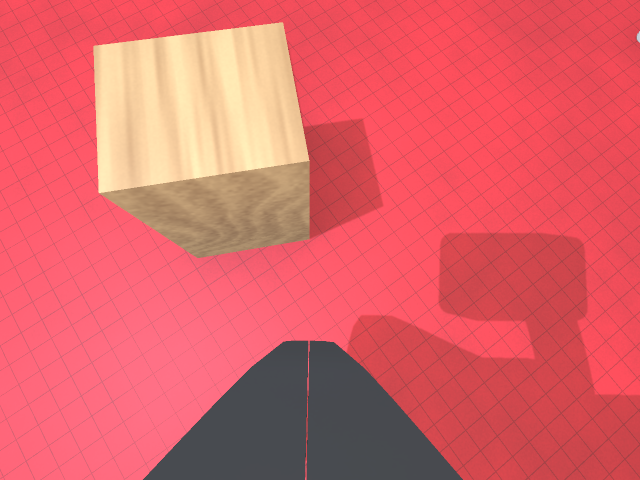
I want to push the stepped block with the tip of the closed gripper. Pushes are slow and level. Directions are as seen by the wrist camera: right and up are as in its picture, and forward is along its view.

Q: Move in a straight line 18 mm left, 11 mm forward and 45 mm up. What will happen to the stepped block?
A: It slides along with almost no turn.

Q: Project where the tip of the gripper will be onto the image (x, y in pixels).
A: (243, 164)

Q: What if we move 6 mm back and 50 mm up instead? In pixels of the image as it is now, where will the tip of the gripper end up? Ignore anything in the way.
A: (308, 126)
